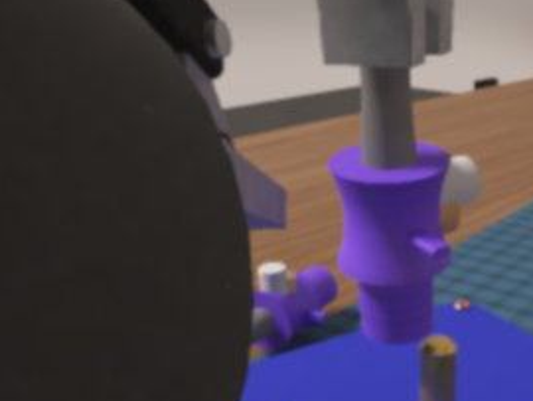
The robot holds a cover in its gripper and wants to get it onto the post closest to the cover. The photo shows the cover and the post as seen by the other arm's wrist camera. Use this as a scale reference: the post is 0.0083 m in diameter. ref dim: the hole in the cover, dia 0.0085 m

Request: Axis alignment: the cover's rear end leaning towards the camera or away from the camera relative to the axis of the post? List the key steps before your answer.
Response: If it were straight, the cover would be seen about 63° from end-on
It's seen about 58° from end-on
Its rear end leans 63 - 58 = 5° towards the camera, so its leading end points away from the camera
Final answer: Towards

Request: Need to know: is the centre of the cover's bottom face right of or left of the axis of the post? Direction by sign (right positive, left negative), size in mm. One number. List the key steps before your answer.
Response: Leading end at (397, 325), post at (438, 340)
Gap along the axis ≈ 2.5 mm
Pushed straight on, it lands at (398, 335)
Its miss has a component of 40.4 px left
Scale that way ≈ 4.56 px/mm
Offset = 40.4 / 4.56 = 8.9 mm
Final answer: -8.9

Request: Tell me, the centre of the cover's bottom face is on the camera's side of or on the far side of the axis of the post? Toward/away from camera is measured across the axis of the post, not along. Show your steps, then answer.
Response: Leading end at (397, 325), post at (438, 340)
Gap along the axis ≈ 2.5 mm
Pushed straight on, it lands at (398, 335)
Its miss has a component of 5.0 px away from the camera
Scale that way ≈ 2.12 px/mm
Offset = 5.0 / 2.12 = 2.4 mm
Final answer: Far side
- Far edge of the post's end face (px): (438, 335)
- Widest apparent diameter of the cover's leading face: 72 px
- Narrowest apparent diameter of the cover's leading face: 38 px
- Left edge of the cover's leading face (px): (362, 326)
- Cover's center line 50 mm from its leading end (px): (386, 90)
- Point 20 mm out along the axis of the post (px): (439, 254)
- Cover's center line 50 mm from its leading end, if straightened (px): (393, 84)
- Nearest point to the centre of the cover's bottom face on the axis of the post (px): (438, 330)
